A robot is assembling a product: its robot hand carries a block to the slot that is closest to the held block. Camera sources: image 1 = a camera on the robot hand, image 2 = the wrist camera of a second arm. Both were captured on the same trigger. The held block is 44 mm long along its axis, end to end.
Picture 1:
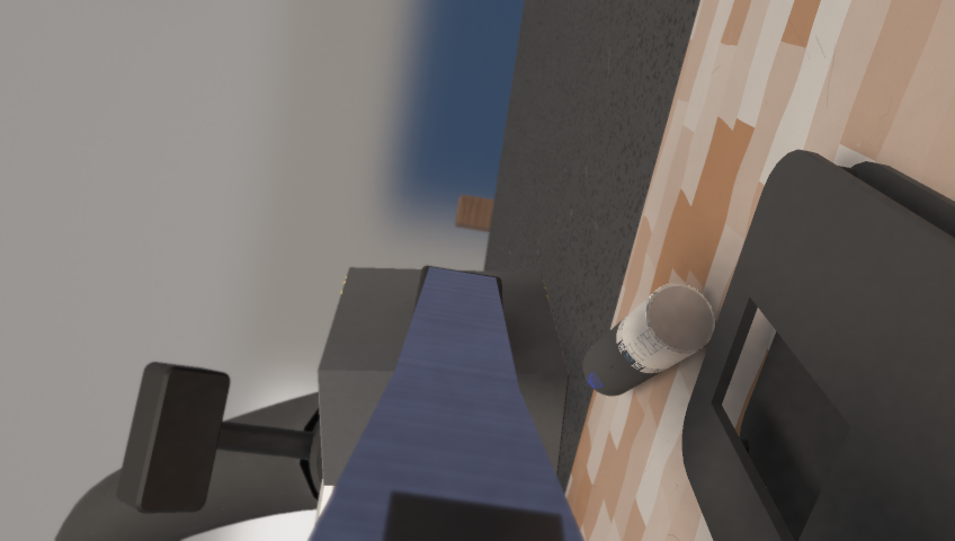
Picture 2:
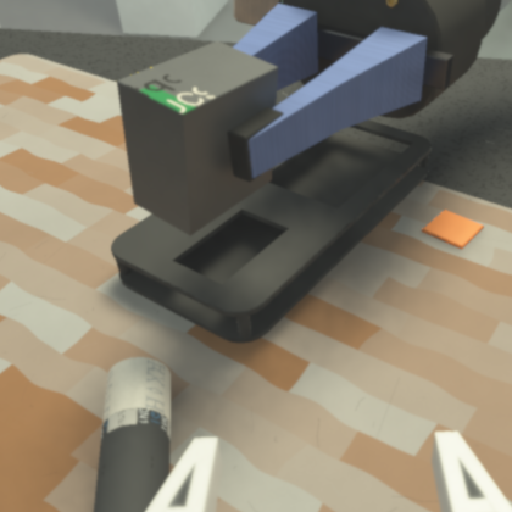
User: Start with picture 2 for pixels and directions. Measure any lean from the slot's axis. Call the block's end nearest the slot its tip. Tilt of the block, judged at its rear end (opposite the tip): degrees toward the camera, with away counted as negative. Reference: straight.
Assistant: 4°
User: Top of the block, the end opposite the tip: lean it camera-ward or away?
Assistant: Away
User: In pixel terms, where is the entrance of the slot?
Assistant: [232, 243]
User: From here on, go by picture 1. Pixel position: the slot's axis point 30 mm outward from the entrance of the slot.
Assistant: [614, 391]
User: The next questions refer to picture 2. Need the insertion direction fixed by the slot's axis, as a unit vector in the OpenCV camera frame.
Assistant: [-0.02, 0.74, 0.68]
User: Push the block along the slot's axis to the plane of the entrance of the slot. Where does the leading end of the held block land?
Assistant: [219, 274]
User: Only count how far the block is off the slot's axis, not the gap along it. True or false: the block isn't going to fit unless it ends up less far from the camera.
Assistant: False
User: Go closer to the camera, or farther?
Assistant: Farther.
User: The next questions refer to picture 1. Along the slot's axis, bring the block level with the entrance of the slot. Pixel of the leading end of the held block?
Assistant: [723, 395]
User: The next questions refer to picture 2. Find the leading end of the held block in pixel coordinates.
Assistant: [206, 191]
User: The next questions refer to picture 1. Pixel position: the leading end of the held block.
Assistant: [548, 370]
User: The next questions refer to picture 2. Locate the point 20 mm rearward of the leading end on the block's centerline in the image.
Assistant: [204, 143]
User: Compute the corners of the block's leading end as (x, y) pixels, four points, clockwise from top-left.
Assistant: [134, 204], [219, 154], [271, 181], [190, 236]
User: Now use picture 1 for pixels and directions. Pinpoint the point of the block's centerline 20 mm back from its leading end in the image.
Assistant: [454, 368]
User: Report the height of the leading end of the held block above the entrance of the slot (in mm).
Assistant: 39.0 mm
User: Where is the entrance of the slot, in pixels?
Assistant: [767, 412]
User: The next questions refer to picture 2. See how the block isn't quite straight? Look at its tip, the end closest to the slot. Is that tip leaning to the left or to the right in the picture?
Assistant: Left
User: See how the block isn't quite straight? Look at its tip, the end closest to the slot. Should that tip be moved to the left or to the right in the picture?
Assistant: Right
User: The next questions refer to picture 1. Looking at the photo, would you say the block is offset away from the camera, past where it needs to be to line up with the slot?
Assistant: Yes
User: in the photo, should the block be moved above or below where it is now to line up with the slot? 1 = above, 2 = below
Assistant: 2
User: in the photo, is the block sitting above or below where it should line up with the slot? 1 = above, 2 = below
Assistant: 1
